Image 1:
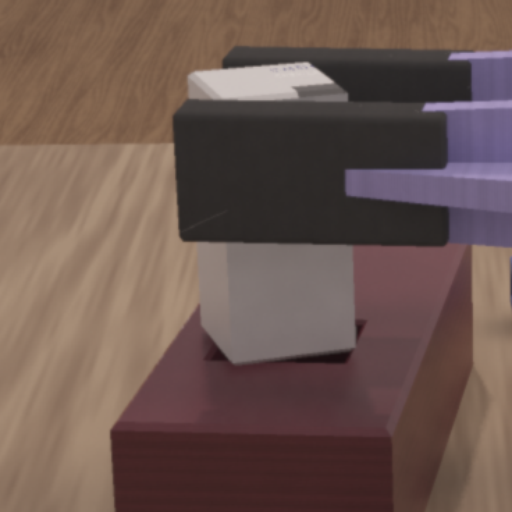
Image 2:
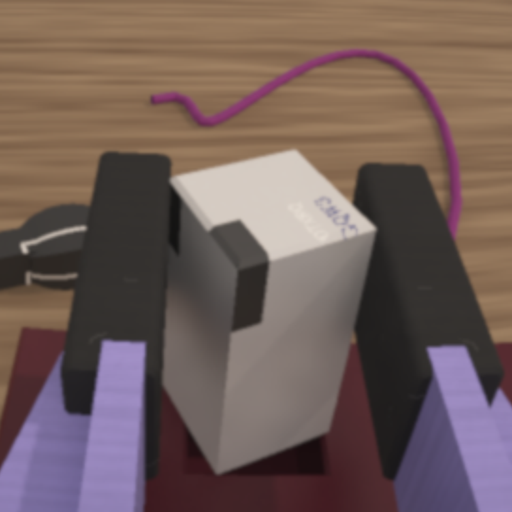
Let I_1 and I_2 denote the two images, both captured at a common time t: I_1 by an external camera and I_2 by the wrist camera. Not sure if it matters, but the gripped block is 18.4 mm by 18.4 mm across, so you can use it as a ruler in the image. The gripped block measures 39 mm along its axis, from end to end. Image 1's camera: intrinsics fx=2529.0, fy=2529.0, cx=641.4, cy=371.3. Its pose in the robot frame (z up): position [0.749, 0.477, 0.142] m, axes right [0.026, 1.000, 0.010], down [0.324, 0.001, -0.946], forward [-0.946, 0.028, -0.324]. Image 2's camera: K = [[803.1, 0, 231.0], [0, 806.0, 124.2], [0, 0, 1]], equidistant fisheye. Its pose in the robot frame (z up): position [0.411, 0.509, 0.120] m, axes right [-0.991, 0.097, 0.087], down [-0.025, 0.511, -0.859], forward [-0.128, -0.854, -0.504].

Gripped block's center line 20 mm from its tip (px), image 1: (272, 210)
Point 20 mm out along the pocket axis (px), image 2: (270, 325)
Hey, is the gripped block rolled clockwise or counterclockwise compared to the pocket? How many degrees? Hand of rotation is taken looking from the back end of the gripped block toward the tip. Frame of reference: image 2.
25° counterclockwise
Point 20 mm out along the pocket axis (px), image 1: (282, 209)
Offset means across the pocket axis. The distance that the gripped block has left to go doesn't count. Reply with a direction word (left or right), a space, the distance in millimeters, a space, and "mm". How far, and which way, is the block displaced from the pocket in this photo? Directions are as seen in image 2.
left 1.7 mm
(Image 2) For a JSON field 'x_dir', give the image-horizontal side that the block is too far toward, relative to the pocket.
left
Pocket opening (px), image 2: (254, 418)
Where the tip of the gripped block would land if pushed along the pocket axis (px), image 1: (277, 342)
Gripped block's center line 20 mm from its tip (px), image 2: (256, 316)
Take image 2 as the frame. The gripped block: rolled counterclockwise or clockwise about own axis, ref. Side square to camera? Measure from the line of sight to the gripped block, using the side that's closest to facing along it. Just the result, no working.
Counterclockwise
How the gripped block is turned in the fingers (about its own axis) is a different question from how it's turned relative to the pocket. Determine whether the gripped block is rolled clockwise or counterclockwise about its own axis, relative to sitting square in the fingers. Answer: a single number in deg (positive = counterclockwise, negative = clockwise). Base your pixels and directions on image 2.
25
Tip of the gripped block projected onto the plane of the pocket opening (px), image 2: (243, 412)
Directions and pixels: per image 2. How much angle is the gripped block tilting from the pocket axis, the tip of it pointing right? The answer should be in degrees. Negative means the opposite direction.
1
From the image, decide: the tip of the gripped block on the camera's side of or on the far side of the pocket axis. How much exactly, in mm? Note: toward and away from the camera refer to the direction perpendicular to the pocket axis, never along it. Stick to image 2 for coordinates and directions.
0.9 mm to the far side
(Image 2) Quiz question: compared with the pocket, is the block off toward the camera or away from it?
Away from it
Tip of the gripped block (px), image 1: (277, 340)
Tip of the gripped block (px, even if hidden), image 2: (244, 411)
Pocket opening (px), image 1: (287, 339)
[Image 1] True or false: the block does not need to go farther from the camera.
False
